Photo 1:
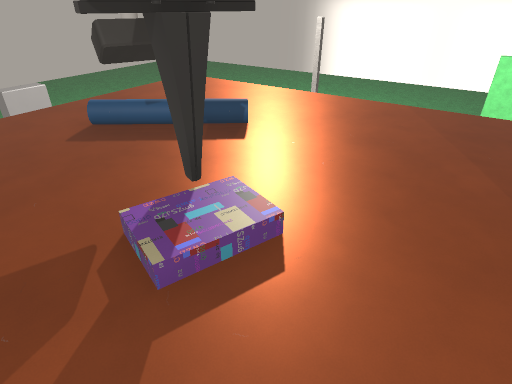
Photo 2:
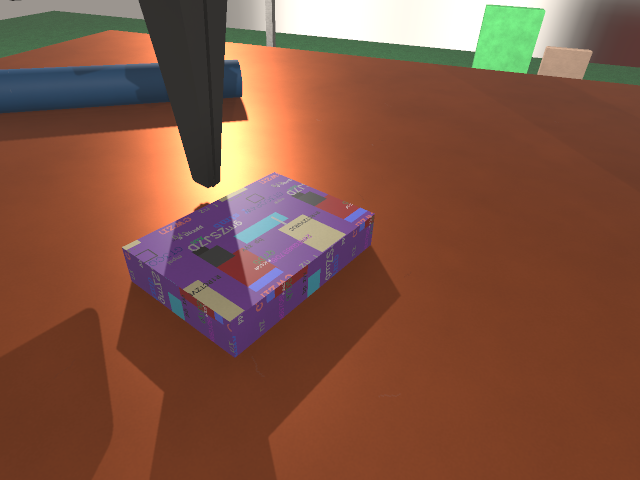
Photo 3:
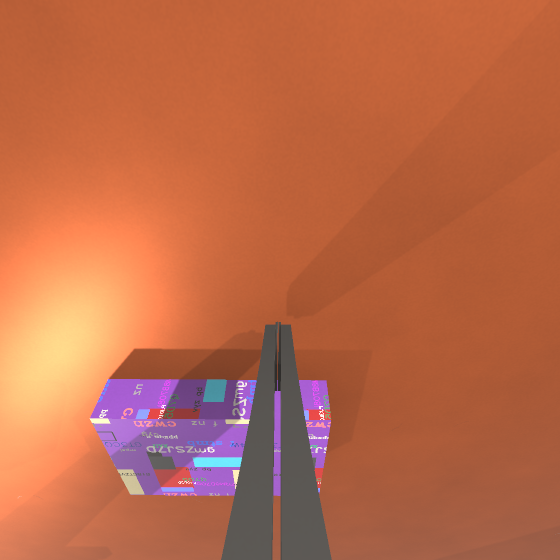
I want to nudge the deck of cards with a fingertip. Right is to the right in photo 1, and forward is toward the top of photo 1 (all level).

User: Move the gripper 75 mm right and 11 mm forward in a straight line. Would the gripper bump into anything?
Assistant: No.
